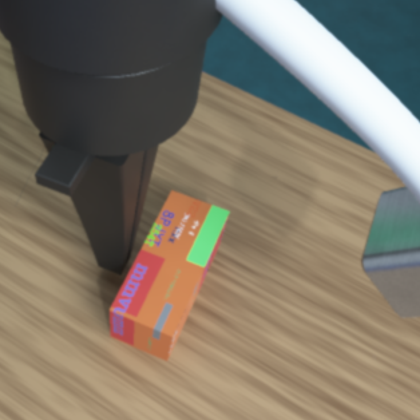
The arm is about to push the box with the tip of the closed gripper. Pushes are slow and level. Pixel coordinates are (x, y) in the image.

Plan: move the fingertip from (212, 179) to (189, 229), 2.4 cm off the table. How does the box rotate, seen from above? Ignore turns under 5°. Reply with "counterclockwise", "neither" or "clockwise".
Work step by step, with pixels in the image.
In the image, it goes mostly down.
The center of mass is at (169, 275). Projected to the push's height, it's at (170, 269).
The push's line passes through the center of mass.
Pushing down, through the center of mass, slides it with almost no turn.
Answer: neither
